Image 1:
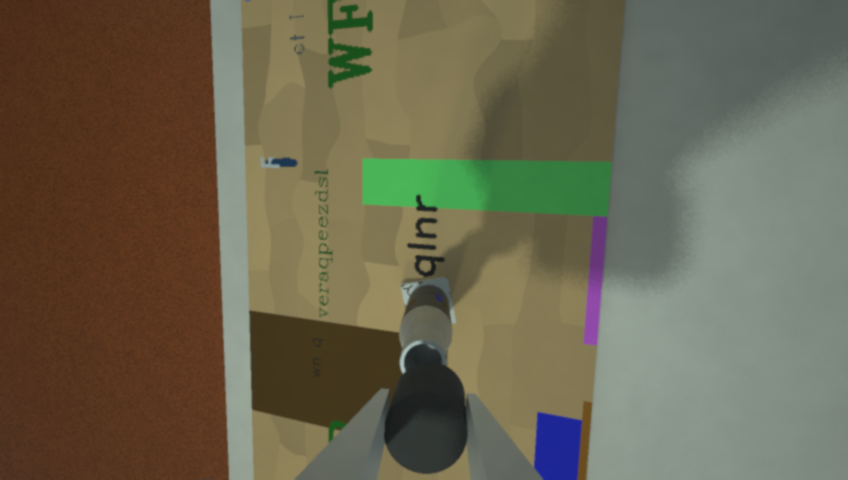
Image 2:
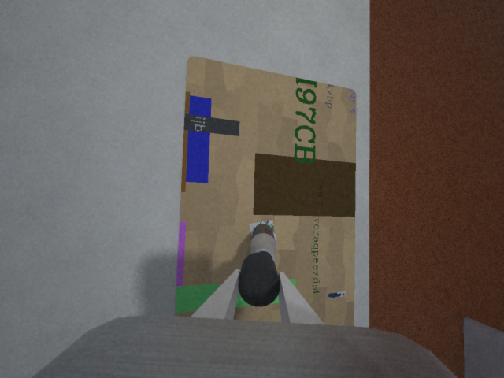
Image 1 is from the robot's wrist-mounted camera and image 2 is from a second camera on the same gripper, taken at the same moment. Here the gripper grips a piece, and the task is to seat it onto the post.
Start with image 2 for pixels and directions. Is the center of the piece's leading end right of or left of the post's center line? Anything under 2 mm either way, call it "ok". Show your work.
Leading end at [258, 269], post at [263, 260]
Gap along the axis ≈ 24.2 mm
Pushed straight on, it lands at [259, 257]
Its miss has a component of 4.0 px left
Scale that way ≈ 1.39 px/mm
Offset = 4.0 / 1.39 = 2.9 mm
Answer: Left
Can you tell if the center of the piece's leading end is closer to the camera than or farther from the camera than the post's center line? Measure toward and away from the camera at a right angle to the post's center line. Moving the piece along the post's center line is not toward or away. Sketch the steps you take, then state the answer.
Image 2: leading end at [258, 269], post at [263, 260]
Image 1: leading end at [430, 395], post at [423, 362]
Let g be the gap along the axis, d the offset away from image 2's camera, and s the offset to the right in image 2
s ≈ -2.9 mm
In image 2 it looks 5.2 mm out along the axis: 0.3 g + 0.95 d + 0.03 s = 5.2
In image 1 it looks 9.5 mm out along the axis: 0.32 g - 0.95 d + 0.06 s = 9.5
Solving: g = 24.1 mm, d = -2.1 mm
Answer: Closer
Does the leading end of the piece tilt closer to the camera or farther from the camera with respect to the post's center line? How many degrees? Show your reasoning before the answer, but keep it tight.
If it were straight, the piece would be seen about 19° from end-on
It's seen about 20° from end-on
Its back end leans 20 - 19 = 1° farther from the camera, so its leading end points closer to the camera
Answer: Closer, 1°
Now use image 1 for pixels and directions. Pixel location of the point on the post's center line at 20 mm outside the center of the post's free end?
[421, 383]
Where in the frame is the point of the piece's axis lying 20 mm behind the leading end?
[426, 425]
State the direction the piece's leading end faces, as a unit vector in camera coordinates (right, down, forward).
[0.06, -0.06, 1.00]
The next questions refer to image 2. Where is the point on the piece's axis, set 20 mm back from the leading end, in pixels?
[259, 282]
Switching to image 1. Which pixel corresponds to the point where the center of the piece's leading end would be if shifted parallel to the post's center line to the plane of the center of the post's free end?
[430, 368]
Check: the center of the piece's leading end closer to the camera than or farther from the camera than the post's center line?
Farther
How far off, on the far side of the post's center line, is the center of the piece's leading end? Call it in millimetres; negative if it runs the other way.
+1.9
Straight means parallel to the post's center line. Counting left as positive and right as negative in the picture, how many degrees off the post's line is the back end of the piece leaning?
2°
